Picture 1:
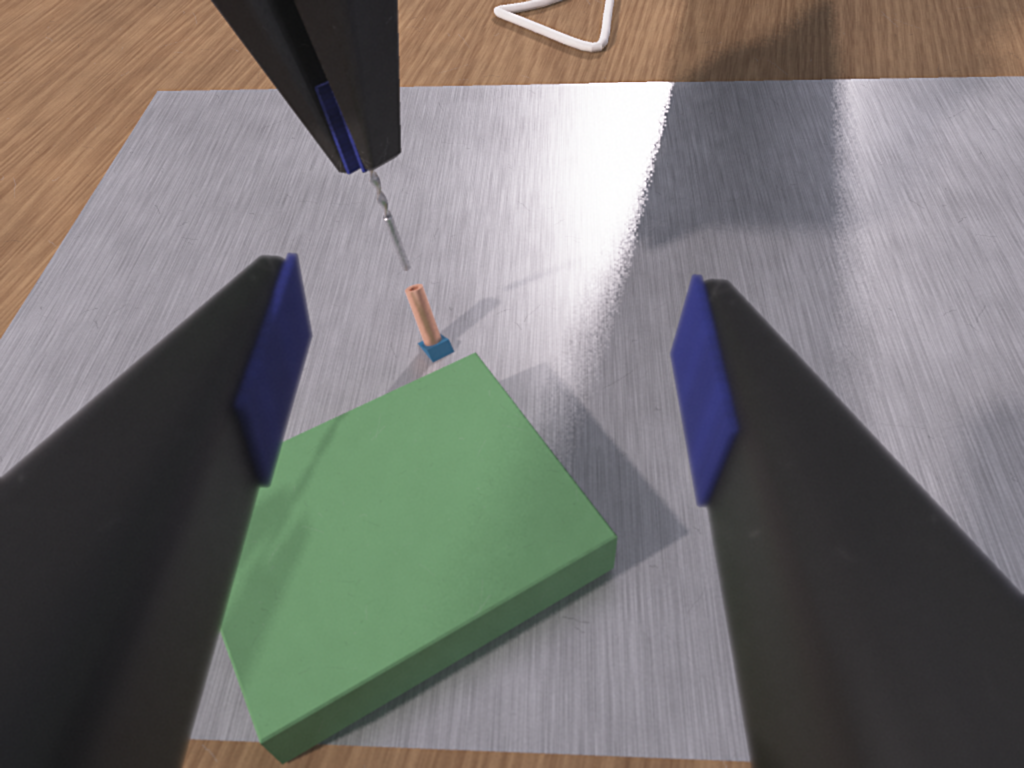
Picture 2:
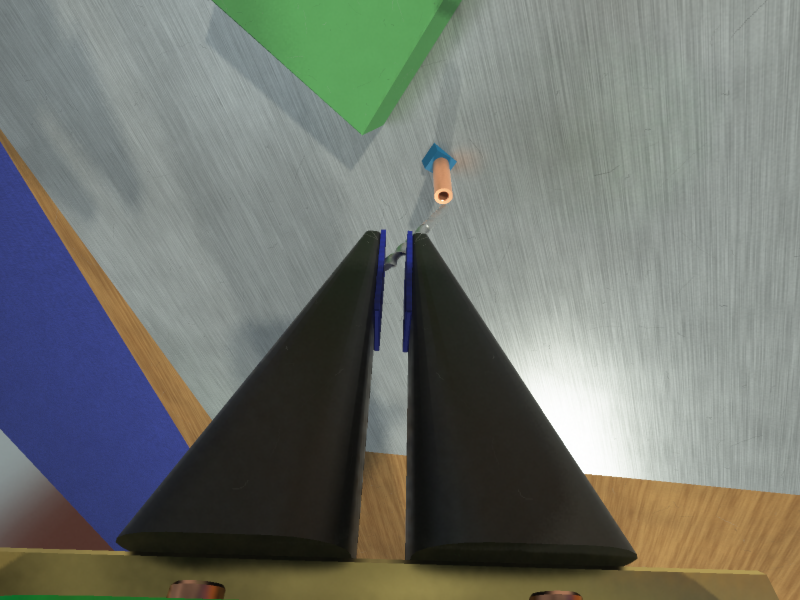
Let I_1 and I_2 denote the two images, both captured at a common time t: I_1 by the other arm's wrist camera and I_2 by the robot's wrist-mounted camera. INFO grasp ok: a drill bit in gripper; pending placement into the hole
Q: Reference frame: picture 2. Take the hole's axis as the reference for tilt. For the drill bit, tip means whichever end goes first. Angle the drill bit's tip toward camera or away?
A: toward
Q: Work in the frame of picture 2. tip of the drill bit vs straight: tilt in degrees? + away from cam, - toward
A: +22.6°
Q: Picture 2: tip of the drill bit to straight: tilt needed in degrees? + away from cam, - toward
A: -22.6°
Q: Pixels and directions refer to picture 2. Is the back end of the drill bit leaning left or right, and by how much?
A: Left, 15.0°
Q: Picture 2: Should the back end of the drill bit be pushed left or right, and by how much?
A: Right, 15.0°
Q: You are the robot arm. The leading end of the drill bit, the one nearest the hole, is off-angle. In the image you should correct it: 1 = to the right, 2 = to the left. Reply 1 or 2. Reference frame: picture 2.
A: 2
